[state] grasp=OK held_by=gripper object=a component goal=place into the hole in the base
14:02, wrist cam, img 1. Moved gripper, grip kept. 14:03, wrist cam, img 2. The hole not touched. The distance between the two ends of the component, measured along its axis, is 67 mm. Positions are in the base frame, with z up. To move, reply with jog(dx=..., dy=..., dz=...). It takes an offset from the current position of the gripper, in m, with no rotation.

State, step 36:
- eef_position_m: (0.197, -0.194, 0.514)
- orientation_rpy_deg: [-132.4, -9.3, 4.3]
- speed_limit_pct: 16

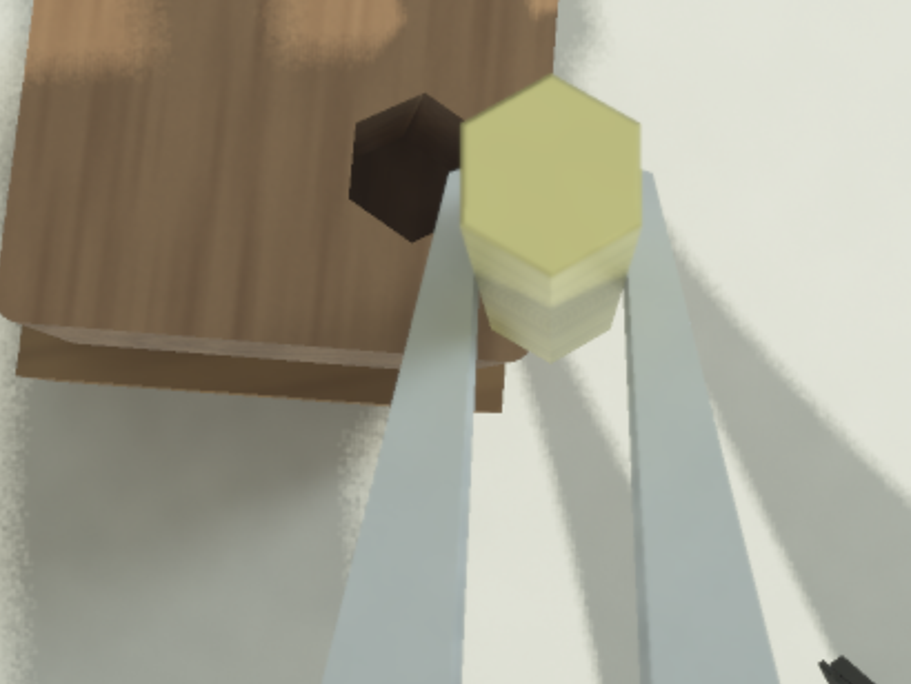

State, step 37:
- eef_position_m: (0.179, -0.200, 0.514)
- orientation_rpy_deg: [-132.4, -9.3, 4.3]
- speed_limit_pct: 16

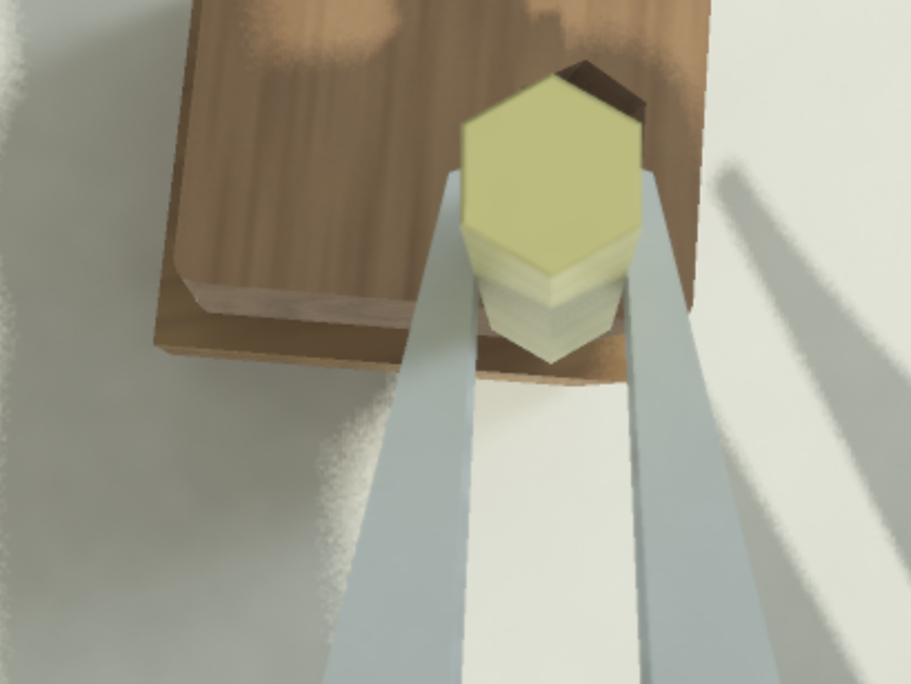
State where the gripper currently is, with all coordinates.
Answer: (0.179, -0.200, 0.514)

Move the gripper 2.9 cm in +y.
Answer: jog(dx=0.000, dy=0.029, dz=0.000)

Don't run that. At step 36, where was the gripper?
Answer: (0.197, -0.194, 0.514)

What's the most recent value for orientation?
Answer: [-132.4, -9.3, 4.3]
